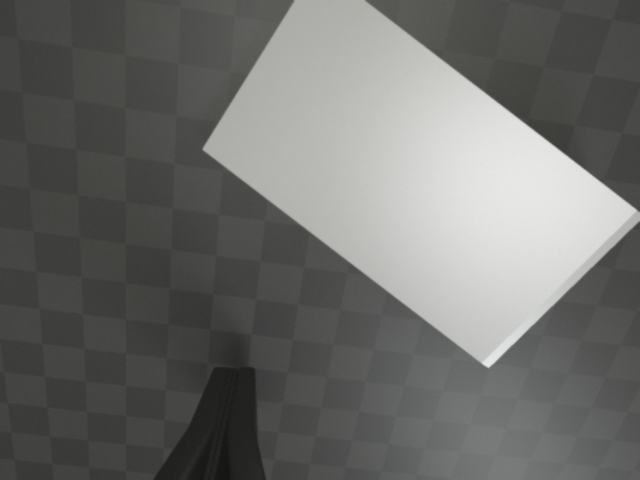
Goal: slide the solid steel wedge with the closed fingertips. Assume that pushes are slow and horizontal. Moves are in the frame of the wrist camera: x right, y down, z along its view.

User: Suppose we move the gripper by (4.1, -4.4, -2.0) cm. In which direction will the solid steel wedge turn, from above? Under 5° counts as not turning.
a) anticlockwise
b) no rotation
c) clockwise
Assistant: b

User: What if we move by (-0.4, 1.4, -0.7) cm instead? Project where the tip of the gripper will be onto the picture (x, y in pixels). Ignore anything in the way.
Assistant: (217, 463)

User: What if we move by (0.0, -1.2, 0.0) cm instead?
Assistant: (236, 352)
